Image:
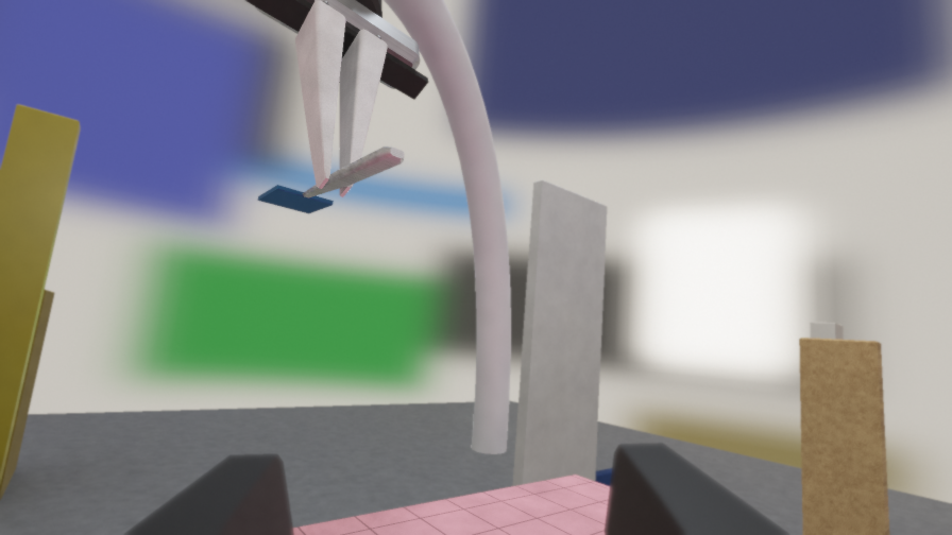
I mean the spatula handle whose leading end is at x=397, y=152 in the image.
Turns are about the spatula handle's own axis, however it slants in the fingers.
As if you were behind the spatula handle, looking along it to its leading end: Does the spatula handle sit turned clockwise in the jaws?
Yes
